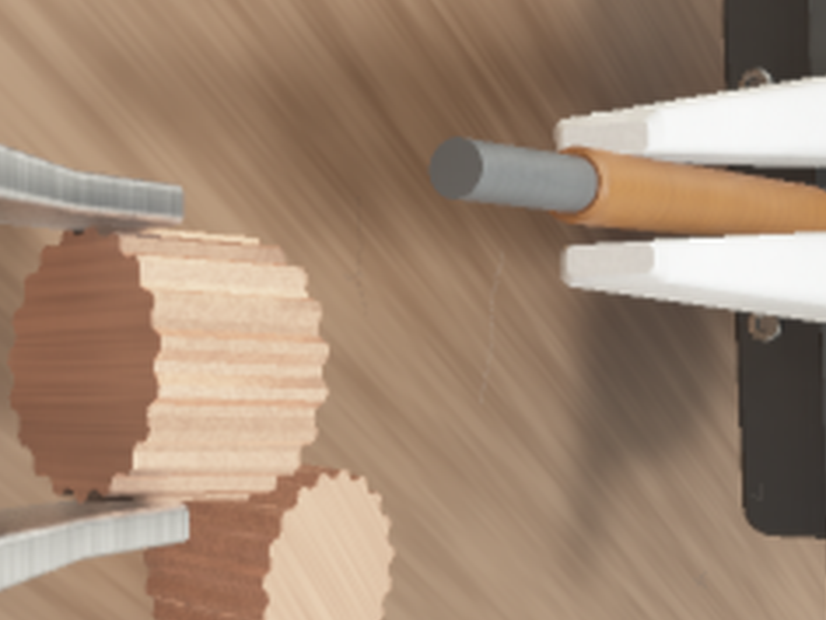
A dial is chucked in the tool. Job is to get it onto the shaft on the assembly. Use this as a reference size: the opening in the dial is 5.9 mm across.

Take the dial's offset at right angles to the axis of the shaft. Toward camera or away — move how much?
18.1 mm toward the camera.
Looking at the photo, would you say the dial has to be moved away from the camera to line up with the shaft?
No
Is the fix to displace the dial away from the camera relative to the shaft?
No
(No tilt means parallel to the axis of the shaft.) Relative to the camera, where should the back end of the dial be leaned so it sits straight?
Toward the camera
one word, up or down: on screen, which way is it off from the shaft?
down
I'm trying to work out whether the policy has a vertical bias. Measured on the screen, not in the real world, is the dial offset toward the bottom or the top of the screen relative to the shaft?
Bottom
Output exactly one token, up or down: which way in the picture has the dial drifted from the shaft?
down
